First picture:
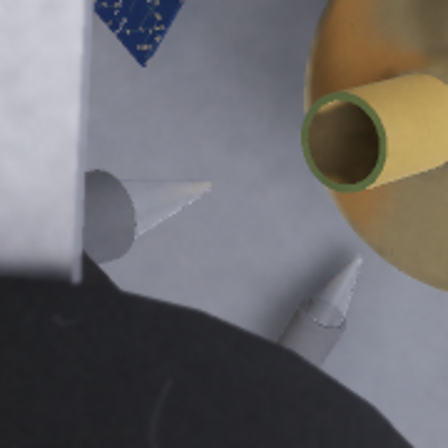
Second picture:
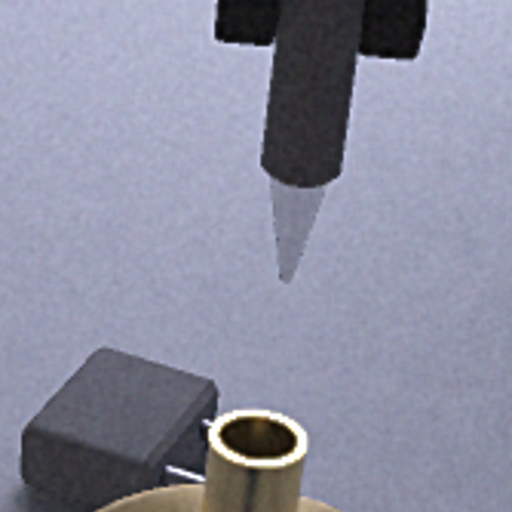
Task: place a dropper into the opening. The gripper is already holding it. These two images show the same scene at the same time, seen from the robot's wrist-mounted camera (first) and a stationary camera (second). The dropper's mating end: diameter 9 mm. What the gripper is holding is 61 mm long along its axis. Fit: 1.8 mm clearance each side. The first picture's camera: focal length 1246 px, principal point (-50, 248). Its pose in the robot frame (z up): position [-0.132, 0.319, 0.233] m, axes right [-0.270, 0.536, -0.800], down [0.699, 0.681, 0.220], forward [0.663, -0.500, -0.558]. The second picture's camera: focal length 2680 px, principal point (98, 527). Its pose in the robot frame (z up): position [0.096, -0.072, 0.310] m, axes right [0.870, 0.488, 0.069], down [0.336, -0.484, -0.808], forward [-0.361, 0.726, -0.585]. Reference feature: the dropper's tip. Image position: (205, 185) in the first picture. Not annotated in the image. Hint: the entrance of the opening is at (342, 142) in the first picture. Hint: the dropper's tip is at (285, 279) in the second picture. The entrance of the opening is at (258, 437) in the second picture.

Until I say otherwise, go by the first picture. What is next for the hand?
It's lined up and straight, so push it straight in.
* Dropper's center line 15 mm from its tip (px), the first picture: (126, 208)
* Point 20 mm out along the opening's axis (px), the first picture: (252, 167)
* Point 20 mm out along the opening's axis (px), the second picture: (272, 326)
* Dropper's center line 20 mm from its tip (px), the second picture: (301, 159)
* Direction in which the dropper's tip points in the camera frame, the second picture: [-0.07, 0.81, 0.58]
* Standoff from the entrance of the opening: 29 mm
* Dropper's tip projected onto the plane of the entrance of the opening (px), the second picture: (265, 440)
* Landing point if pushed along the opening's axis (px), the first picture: (338, 148)
